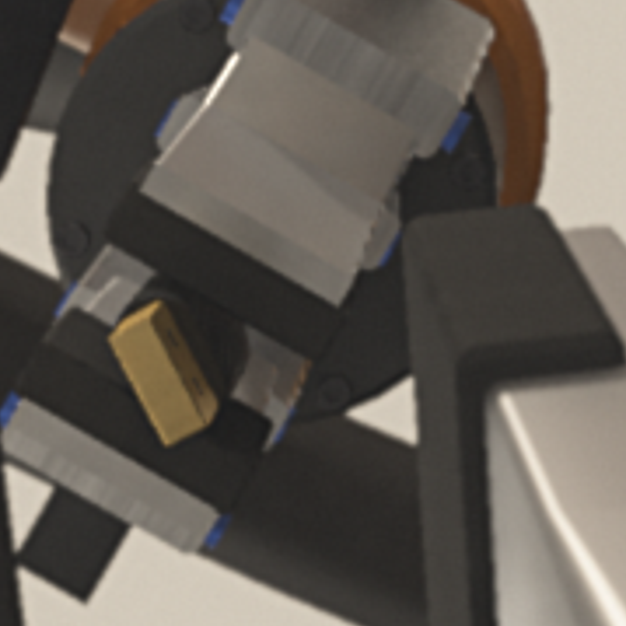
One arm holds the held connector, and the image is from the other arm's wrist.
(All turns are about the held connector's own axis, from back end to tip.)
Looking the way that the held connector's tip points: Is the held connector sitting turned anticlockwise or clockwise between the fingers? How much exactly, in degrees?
Anticlockwise, 32°
